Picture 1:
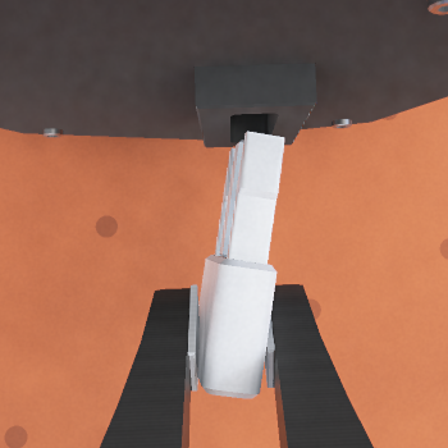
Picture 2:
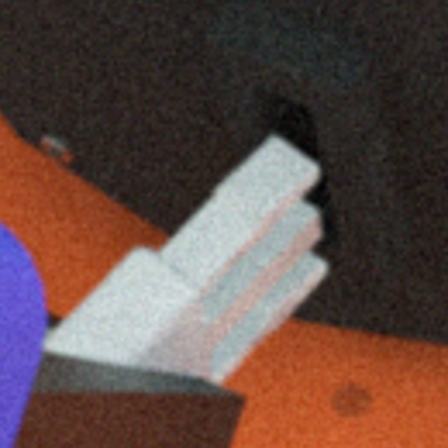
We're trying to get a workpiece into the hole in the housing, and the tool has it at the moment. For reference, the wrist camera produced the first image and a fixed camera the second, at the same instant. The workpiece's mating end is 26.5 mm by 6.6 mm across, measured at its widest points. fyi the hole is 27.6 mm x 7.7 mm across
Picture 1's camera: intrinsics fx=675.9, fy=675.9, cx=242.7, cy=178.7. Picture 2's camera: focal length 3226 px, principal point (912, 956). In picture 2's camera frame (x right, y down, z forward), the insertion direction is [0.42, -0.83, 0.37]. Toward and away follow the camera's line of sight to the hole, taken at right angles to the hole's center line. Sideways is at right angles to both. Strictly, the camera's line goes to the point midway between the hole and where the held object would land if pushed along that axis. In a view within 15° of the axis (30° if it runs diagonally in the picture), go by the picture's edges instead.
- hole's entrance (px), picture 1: (252, 129)
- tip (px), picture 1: (255, 144)
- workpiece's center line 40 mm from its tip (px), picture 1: (223, 364)
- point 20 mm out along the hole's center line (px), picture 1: (256, 242)
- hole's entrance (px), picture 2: (298, 170)
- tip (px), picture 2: (300, 206)
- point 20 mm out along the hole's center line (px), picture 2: (212, 298)
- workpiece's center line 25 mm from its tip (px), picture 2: (161, 349)
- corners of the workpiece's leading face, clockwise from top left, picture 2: (272, 134), (317, 166), (326, 274), (283, 243)
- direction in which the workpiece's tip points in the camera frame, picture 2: [0.58, -0.74, 0.34]
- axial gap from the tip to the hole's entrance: 1.9 mm
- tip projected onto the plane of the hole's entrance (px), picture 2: (308, 194)
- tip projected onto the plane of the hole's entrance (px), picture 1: (254, 133)
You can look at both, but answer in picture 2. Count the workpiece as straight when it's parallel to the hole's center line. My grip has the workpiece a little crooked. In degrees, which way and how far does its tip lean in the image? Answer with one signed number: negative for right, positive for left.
-9°
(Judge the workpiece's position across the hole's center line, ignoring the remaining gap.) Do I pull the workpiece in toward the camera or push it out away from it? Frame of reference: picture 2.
Pull it in toward the camera, 3.5 mm.
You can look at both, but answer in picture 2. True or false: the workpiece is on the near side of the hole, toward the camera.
False
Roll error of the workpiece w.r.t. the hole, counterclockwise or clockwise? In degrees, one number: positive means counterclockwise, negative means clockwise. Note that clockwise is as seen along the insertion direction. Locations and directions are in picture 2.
-7
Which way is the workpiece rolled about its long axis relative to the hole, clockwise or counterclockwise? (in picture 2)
clockwise
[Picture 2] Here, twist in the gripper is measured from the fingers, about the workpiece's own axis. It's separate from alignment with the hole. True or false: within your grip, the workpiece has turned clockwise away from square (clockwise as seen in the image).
True
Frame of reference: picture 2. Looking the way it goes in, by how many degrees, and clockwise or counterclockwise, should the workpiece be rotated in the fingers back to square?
It should be rotated 7° counterclockwise back to square.
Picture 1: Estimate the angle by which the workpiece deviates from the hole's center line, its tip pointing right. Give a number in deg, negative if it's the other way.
10
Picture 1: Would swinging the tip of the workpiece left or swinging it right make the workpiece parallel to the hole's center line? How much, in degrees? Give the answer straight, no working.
left, 10 deg
